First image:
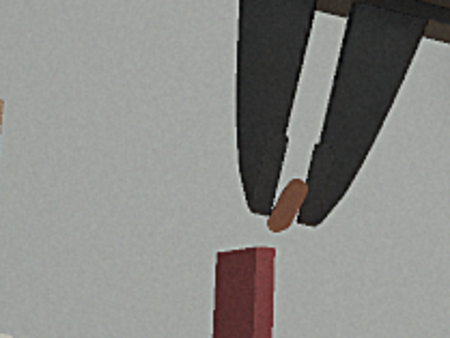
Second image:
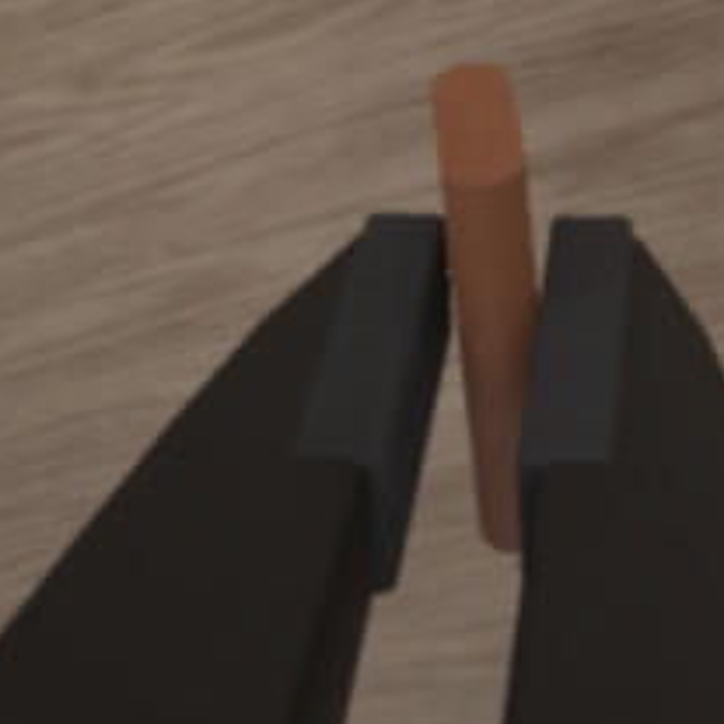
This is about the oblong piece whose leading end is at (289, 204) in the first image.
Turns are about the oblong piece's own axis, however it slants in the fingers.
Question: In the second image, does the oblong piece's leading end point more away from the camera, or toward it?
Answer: Away
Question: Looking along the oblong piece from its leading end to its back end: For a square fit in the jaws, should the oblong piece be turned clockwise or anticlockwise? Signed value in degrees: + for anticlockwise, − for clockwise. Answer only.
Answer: +13
